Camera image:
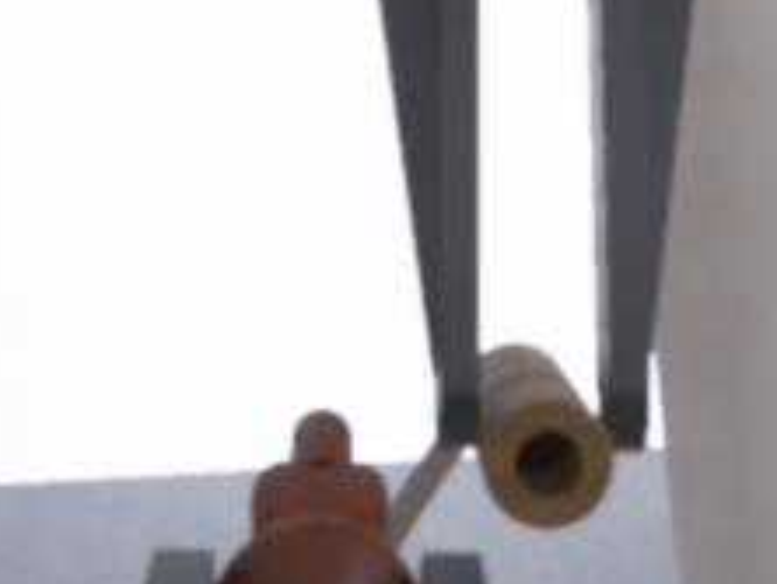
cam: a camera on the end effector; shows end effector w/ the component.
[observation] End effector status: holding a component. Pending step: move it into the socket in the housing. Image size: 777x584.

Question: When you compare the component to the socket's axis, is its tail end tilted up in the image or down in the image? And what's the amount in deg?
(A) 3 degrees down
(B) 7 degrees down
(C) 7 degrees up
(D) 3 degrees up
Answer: B
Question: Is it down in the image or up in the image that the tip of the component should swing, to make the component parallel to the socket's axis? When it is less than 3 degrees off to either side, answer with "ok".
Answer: down
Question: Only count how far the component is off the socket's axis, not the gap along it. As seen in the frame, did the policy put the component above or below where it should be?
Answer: Above
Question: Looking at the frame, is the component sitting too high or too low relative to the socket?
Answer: Too high
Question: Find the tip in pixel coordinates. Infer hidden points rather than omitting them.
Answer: (322, 437)
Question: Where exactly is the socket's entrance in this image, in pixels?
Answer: (548, 464)
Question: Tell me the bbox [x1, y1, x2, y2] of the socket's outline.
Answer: [514, 430, 582, 498]
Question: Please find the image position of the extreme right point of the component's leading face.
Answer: (353, 436)
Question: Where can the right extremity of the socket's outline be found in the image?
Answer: (582, 464)
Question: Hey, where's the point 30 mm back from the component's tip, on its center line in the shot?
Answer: (318, 549)
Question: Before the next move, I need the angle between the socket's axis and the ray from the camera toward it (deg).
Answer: 13 degrees
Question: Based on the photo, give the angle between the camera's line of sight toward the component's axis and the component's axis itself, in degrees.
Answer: 18 degrees
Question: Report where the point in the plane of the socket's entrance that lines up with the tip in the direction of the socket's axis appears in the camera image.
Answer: (322, 427)
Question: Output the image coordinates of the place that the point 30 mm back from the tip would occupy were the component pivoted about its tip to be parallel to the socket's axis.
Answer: (320, 506)
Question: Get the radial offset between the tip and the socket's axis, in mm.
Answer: 23.5 mm
